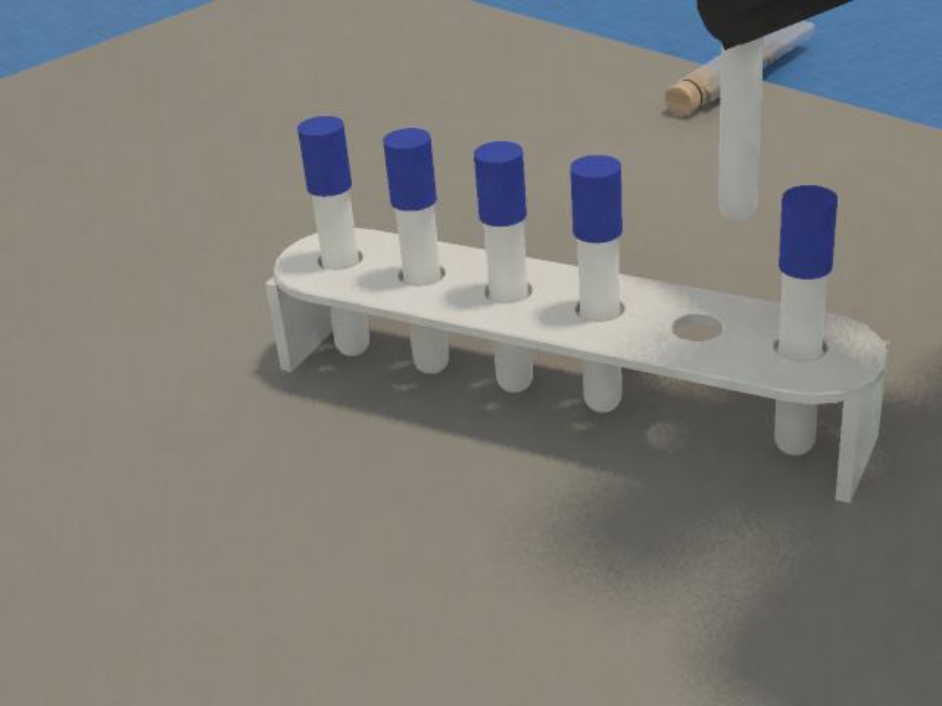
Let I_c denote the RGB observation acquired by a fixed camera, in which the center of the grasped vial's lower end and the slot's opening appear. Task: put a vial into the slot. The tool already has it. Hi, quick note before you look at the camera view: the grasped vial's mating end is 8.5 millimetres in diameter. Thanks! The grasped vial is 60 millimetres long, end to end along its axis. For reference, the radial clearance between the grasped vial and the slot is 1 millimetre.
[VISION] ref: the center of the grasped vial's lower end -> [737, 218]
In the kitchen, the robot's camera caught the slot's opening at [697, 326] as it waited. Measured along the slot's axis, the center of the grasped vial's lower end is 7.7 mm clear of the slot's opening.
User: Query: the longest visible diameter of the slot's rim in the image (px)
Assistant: 51 px
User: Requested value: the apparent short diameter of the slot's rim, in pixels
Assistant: 27 px
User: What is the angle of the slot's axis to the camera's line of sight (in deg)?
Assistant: 57 degrees
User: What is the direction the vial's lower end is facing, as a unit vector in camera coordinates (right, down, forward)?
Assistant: [0.08, 0.83, 0.55]
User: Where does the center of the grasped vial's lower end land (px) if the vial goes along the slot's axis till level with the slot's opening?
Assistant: [736, 249]
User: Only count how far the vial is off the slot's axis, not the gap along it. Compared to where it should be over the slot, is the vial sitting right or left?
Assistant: right
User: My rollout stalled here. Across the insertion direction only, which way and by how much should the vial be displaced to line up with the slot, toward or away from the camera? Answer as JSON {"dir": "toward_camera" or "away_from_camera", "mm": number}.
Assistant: {"dir": "toward_camera", "mm": 32.7}
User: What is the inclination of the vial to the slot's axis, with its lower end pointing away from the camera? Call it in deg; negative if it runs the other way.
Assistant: 0
